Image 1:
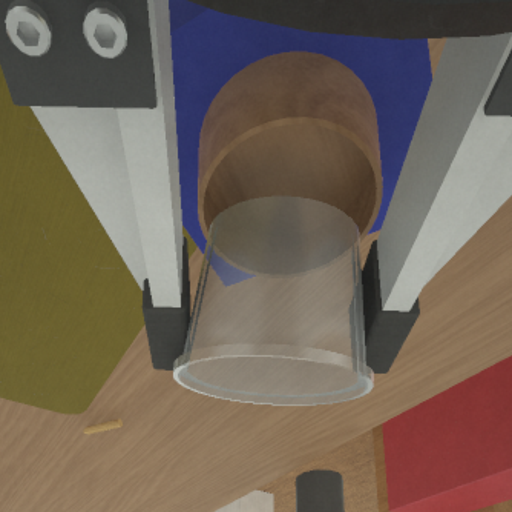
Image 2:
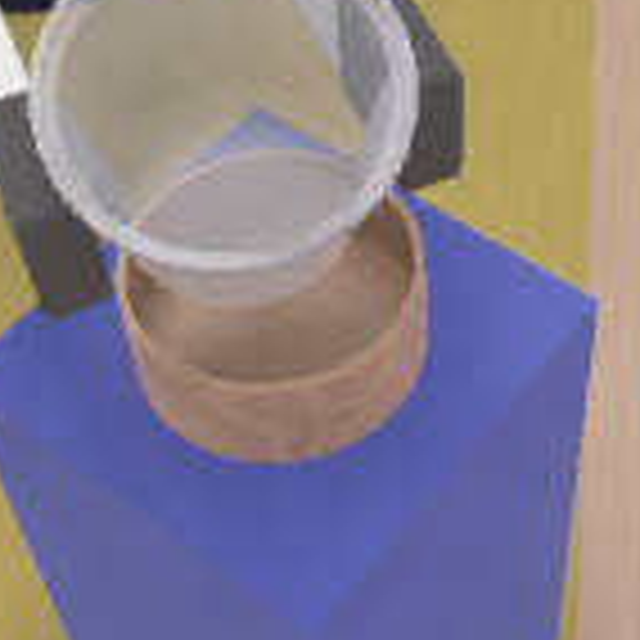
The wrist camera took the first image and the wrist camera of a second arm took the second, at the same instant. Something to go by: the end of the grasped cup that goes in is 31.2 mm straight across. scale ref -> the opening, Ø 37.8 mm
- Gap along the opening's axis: 11.7 mm
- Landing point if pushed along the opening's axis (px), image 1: (281, 195)
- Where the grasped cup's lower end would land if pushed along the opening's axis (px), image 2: (246, 247)
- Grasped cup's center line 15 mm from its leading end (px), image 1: (277, 313)
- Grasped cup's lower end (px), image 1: (283, 240)

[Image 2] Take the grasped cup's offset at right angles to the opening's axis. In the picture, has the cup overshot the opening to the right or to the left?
It has overshot to the left.
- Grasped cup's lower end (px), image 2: (236, 189)
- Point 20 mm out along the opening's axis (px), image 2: (255, 160)
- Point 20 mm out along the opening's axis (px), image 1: (290, 286)

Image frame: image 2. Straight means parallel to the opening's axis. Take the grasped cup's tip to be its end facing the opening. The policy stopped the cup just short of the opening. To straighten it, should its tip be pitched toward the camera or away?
Its tip should be pitched toward the camera.
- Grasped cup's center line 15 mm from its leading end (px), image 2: (231, 140)

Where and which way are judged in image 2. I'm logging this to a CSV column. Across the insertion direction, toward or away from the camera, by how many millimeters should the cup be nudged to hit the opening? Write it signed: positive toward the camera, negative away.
3.2

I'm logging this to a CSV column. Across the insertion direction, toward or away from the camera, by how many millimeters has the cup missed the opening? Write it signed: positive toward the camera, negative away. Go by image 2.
-3.2

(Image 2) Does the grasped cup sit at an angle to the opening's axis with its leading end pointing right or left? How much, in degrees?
1 degree left
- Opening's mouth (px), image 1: (288, 210)
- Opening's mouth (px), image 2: (270, 263)

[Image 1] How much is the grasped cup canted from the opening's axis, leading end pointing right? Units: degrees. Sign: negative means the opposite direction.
+6

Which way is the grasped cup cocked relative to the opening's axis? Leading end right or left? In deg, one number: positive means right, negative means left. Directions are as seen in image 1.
+6
